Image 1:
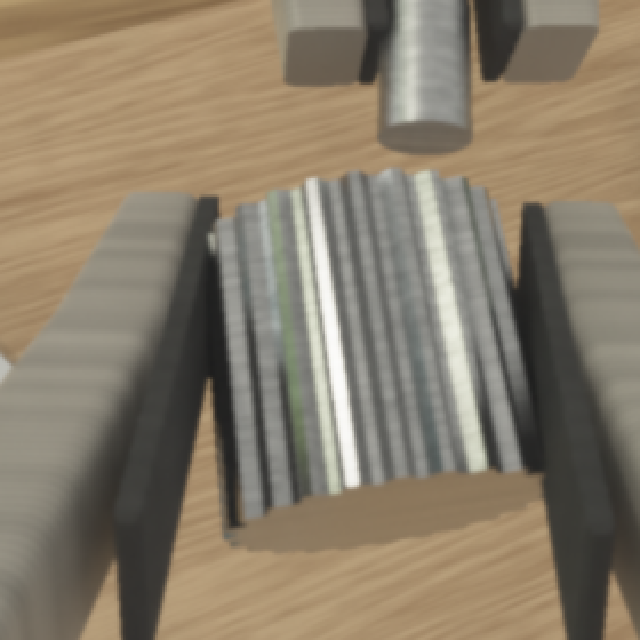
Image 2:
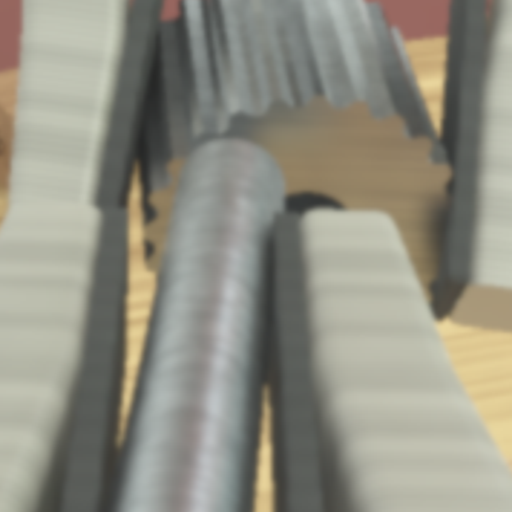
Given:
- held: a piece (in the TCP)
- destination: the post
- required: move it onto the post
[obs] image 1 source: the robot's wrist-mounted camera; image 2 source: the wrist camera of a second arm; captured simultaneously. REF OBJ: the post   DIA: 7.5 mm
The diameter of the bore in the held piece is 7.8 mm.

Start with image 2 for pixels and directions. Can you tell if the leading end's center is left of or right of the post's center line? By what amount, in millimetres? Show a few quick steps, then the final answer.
Leading end at [303, 234], post at [231, 186]
Gap along the axis ≈ 5.8 mm
Pushed straight on, it lands at [300, 277]
Its miss has a component of 78.2 px right
Scale that way ≈ 14.05 px/mm
Offset = 78.2 / 14.05 = 5.6 mm
=> Right, 5.6 mm
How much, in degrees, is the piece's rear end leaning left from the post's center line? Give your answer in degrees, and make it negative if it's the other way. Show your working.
Leading end at [303, 234]
20 mm back along its center line: [273, 97]
If it were straight, that would be at [310, 115]
The difference has a component of 38.9 px left
At about 11.54 px/mm, that's 38.9 / 11.54 = 3.4 mm
Its rear end leans asin(3.4 / 20) = 10° that way, so its leading end points right
=> 10
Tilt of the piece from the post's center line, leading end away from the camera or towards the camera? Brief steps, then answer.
Leading end at [303, 234]
20 mm back along its center line: [273, 97]
If it were straight, that would be at [310, 115]
The difference has a component of 15.8 px towards the camera
At about 10.47 px/mm, that's 15.8 / 10.47 = 1.5 mm
Its rear end leans asin(1.5 / 20) = 4° that way, so its leading end points away from the camera
=> Away
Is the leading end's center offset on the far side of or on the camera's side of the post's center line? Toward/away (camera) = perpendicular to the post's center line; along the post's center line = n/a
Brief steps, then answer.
Image 2: leading end at [303, 234], post at [231, 186]
Image 1: leading end at [350, 234], post at [424, 138]
Let g be the gap along the axis, d the offset away from image 2's camera, and s the offset to the right in image 2
s ≈ 5.6 mm
In image 2 it looks -2.7 mm out along the axis: 0.49 g - 0.87 d + 0.04 s = -2.7
In image 1 it looks 7.7 mm out along the axis: 0.93 g + 0.37 d - 0.03 s = 7.7
Solving: g = 5.8 mm, d = 6.6 mm
=> Far side
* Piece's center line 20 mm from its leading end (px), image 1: [389, 494]
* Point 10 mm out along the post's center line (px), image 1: [425, 263]
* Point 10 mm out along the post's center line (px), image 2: [241, 122]
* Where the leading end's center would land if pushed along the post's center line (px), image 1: [352, 166]
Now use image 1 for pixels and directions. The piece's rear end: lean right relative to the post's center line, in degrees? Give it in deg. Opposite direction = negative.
10
